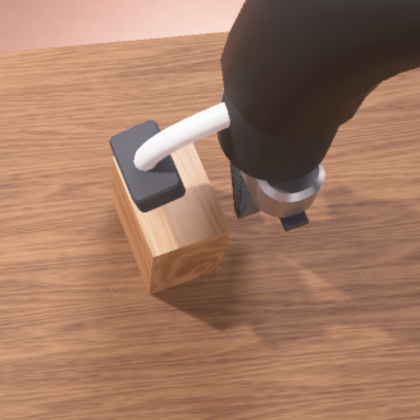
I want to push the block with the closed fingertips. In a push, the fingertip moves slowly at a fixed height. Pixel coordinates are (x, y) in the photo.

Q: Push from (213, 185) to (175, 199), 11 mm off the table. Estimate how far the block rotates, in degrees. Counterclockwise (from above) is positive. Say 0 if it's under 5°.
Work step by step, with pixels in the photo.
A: In the photo, it goes mostly left.
The center of mass is at (167, 215). Projected to the push's height, it's at (165, 231).
The push's line passes above the center of mass.
Pushing left, above the center of mass, turns it counterclockwise.
Answer: 6
